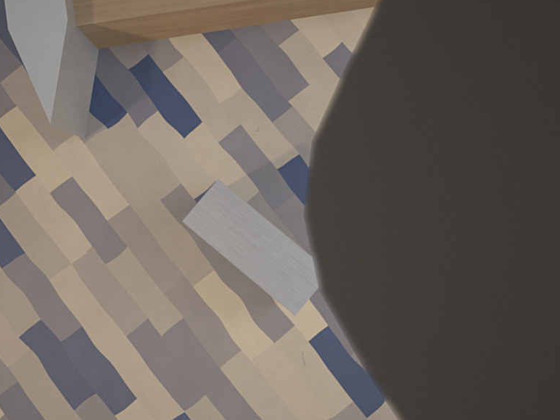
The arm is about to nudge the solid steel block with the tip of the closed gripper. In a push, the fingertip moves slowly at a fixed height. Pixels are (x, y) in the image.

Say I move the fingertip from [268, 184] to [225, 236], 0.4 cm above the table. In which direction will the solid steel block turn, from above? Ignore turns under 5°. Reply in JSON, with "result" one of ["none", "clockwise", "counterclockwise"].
{"result": "counterclockwise"}
